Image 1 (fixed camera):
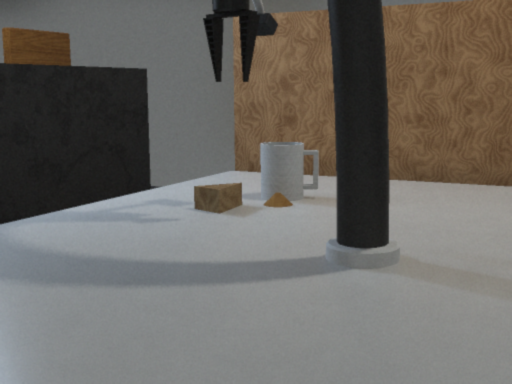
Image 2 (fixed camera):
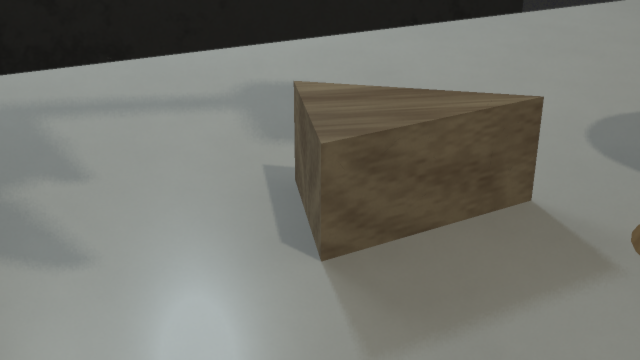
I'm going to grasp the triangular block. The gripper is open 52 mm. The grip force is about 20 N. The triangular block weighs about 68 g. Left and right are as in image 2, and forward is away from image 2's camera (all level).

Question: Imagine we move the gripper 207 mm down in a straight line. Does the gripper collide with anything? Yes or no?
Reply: No
